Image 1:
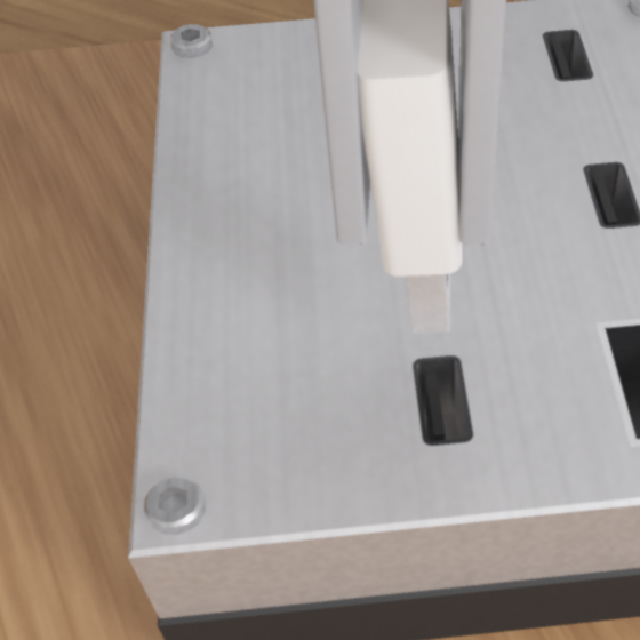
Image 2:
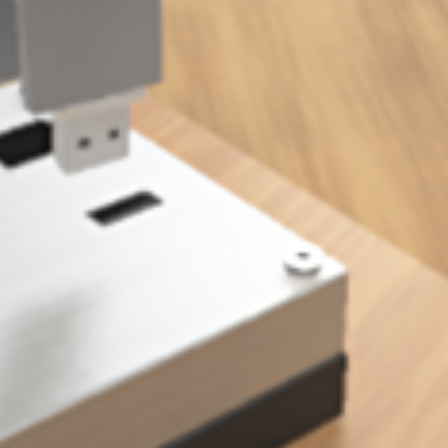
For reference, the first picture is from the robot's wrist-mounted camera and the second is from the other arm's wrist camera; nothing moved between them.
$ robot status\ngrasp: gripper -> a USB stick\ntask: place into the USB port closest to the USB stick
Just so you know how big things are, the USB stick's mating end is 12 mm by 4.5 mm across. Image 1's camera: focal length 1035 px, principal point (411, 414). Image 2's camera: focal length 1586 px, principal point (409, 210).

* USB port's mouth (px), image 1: (442, 399)
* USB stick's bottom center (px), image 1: (431, 296)
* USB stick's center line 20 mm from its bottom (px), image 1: (417, 165)
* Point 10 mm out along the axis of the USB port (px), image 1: (442, 348)
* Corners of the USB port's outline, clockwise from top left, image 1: (416, 362), (455, 358), (469, 438), (427, 442)
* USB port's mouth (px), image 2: (125, 207)
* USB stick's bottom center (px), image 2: (92, 161)
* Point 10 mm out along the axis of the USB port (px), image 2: (123, 158)
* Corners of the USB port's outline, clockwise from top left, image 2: (86, 213), (145, 190), (163, 202), (103, 226)
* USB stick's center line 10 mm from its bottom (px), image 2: (92, 110)
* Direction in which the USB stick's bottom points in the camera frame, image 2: [-0.10, 0.81, 0.57]
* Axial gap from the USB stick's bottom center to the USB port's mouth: 12.0 mm
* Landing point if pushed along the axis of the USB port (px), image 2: (95, 221)
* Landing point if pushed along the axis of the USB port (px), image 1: (432, 359)
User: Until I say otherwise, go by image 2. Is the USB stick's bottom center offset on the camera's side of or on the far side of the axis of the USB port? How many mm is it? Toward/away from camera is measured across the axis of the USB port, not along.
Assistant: 4.1 mm to the camera's side
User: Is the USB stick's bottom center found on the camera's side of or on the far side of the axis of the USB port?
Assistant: Camera's side
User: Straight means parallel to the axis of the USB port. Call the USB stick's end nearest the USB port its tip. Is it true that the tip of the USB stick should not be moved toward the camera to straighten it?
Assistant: No
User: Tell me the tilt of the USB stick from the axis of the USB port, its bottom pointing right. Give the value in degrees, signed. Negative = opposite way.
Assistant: -1
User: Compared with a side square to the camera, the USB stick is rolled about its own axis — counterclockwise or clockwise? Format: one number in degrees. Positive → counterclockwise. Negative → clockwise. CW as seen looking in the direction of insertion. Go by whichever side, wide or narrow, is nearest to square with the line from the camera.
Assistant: 27
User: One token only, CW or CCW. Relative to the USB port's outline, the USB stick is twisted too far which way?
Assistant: CW
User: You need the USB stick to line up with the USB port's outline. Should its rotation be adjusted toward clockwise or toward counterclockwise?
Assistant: It should be adjusted toward counterclockwise.
